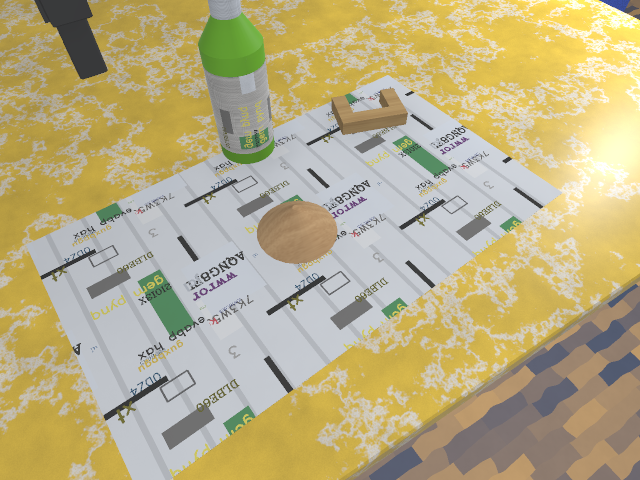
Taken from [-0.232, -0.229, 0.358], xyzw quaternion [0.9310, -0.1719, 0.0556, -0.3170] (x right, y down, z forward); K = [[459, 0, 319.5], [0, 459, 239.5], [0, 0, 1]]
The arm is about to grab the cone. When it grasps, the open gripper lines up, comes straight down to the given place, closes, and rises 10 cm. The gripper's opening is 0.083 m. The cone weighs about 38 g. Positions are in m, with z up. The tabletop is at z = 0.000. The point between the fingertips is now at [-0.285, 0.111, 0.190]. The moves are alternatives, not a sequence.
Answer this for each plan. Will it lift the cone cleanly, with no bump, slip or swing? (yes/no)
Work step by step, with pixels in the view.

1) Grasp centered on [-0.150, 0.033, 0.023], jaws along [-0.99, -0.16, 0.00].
Open fingertips: [264, 243] and [342, 209]
Their height above the table: 0.023 m
Way in: clear.
The fingers overlap it by 0.008 m from their tips.
They meet a corner or a slope.
That's too steep for friction to hold.
Answer: no

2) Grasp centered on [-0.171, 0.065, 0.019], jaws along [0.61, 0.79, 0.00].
Open fingertips: [258, 243] and [287, 181]
Their height above the table: 0.019 m
Way in: clear.
The fingers overlap it by 0.004 m from their tips.
They meet a corner or a slope.
That's too steep for friction to hold.
Answer: no
